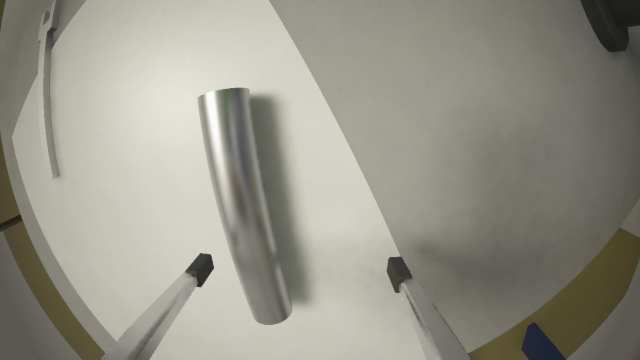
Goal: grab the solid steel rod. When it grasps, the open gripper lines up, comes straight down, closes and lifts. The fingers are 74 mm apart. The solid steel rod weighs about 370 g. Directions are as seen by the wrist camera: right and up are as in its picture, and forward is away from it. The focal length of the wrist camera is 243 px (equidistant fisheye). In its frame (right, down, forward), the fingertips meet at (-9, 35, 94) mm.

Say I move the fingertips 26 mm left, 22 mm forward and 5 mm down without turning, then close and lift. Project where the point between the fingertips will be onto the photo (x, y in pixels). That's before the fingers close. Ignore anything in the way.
(251, 259)

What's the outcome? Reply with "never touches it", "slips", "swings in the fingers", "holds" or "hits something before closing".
holds
